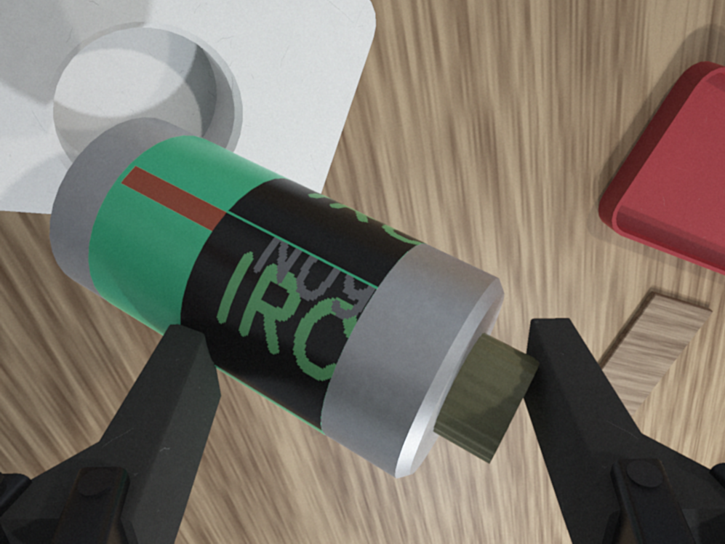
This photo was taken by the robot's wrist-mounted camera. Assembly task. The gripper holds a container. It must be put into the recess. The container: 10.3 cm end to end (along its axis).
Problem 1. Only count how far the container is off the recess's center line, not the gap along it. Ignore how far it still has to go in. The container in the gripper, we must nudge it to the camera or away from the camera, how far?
To the camera, 2 mm.
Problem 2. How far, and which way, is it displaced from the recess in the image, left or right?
16 mm left
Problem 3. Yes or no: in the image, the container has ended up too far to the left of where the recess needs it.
Yes
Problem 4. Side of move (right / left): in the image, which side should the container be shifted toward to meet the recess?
Right
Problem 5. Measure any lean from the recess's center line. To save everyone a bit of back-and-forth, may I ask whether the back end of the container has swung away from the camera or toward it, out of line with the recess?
Away
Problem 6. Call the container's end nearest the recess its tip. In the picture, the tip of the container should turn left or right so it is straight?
right
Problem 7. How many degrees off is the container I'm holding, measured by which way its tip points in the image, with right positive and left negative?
-27°
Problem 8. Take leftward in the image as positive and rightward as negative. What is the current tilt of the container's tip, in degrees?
27°
